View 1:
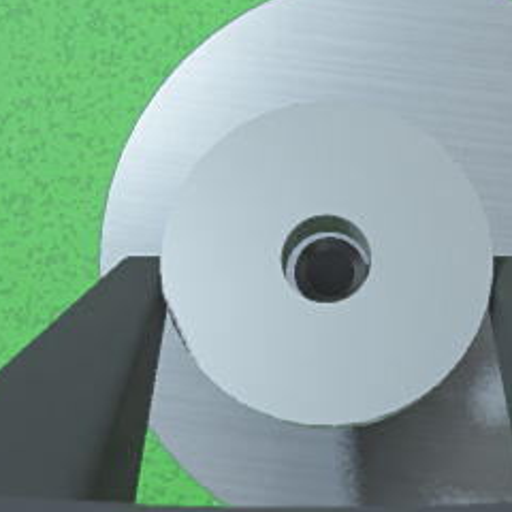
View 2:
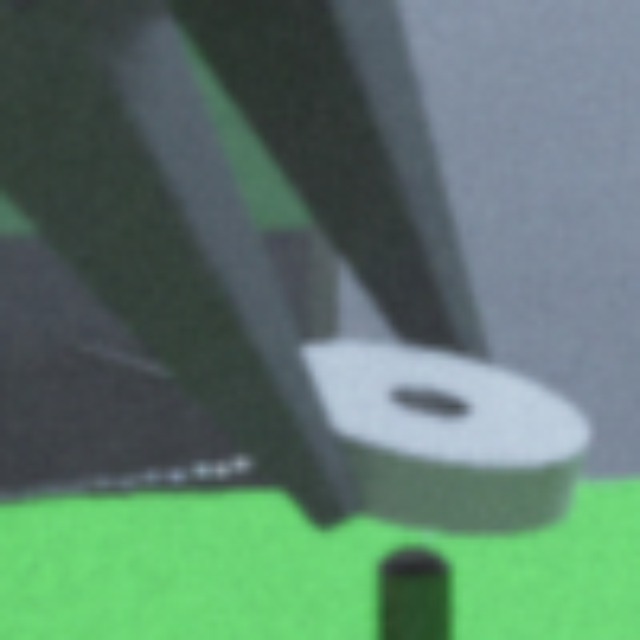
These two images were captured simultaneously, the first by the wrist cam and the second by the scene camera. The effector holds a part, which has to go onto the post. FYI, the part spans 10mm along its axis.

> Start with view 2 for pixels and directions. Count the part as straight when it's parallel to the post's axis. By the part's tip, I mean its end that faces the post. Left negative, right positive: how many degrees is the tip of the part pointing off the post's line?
-11°

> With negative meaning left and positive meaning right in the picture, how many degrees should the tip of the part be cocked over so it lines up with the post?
11°

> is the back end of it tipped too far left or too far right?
right

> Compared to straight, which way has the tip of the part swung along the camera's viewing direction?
Away from the camera

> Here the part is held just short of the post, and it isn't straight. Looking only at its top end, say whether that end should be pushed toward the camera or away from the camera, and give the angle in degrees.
Away from the camera, 3°
